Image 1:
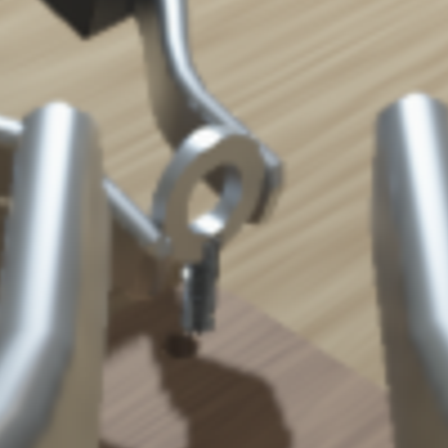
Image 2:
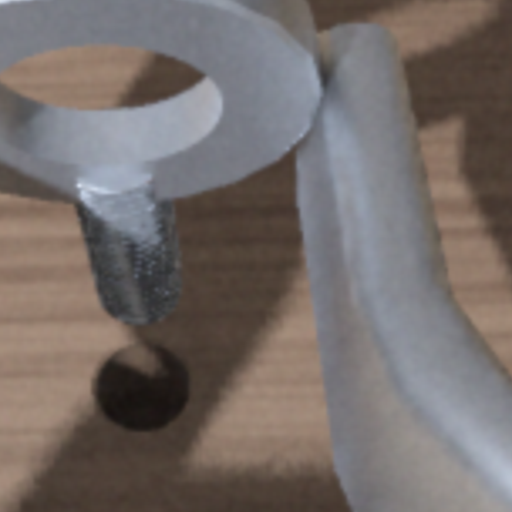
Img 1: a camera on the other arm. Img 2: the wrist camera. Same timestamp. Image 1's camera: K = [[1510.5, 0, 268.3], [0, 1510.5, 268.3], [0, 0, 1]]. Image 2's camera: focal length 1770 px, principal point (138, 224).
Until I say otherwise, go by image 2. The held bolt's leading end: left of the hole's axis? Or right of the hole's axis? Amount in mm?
0 mm
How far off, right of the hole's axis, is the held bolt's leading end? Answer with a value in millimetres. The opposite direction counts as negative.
0
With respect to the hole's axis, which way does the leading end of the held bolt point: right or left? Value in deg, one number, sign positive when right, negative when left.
2
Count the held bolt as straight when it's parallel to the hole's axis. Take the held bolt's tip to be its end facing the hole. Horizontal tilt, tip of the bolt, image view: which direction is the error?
Right
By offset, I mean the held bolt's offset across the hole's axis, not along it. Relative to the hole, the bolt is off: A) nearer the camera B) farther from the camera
B
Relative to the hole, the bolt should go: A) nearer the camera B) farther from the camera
A
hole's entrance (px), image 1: (180, 345)
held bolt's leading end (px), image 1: (198, 325)
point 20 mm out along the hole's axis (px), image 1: (183, 238)
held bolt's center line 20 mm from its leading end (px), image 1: (206, 211)
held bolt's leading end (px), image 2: (139, 287)
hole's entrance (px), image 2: (142, 385)
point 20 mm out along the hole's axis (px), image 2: (130, 237)
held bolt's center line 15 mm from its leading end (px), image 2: (116, 163)
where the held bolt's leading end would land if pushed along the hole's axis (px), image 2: (143, 329)
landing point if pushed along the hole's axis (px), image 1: (197, 356)
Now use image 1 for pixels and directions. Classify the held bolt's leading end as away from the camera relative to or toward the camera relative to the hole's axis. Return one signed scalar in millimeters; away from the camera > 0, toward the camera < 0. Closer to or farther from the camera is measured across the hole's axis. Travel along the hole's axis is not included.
-3
